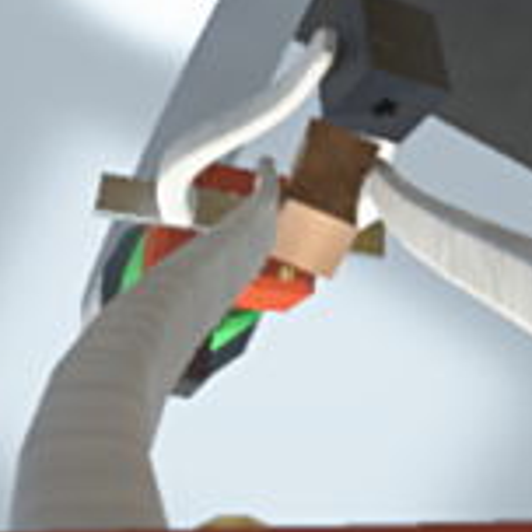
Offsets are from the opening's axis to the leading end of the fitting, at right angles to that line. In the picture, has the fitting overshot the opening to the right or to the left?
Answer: It has overshot to the left.

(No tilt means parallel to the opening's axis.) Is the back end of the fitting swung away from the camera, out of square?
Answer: No

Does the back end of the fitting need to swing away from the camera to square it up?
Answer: Yes

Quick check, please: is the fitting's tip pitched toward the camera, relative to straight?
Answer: No

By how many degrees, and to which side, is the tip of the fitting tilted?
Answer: 17° to the right
